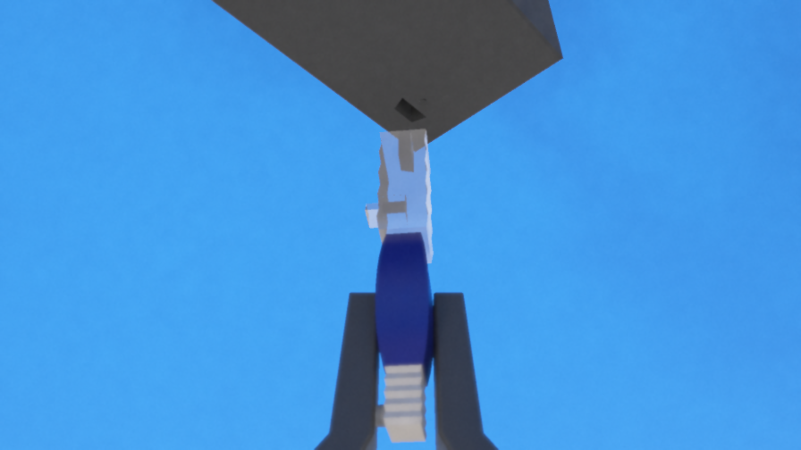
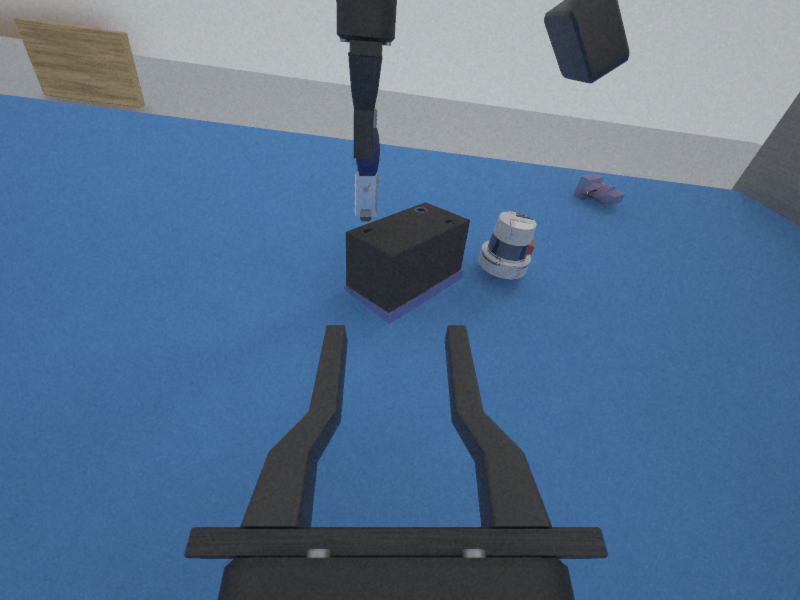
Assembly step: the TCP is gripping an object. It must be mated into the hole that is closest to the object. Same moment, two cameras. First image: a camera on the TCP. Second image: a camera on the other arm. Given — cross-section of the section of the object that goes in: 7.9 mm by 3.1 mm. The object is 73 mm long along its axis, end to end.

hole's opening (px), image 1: (408, 111)
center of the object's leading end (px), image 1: (406, 136)
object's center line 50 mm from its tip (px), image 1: (405, 316)
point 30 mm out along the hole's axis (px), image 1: (411, 205)
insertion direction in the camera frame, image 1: [-0.02, -0.81, 0.59]
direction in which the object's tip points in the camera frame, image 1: [0.00, -0.80, 0.60]
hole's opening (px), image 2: (367, 230)
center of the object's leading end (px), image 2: (365, 221)
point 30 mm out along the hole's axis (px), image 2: (368, 190)
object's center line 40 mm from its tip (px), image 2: (367, 163)
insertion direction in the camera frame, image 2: [-0.06, 0.83, 0.56]
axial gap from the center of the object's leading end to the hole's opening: 7 mm
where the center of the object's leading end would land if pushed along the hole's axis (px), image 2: (365, 230)
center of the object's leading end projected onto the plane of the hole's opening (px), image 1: (405, 116)
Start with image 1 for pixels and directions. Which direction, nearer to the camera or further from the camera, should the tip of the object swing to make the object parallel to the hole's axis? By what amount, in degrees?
nearer, 1°
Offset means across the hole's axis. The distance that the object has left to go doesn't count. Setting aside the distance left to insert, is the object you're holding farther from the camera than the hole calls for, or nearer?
Farther
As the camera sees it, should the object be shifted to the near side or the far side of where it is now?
the near side
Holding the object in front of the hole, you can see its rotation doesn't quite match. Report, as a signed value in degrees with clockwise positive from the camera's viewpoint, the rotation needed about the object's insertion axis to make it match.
-37 degrees
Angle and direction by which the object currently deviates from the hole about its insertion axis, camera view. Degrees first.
37° clockwise
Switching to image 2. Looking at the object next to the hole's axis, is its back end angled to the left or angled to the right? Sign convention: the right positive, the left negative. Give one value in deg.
0
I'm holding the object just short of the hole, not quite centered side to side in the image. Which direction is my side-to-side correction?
Rightward.
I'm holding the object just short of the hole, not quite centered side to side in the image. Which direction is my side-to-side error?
Leftward.
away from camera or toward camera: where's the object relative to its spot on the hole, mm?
away from camera, 1 mm
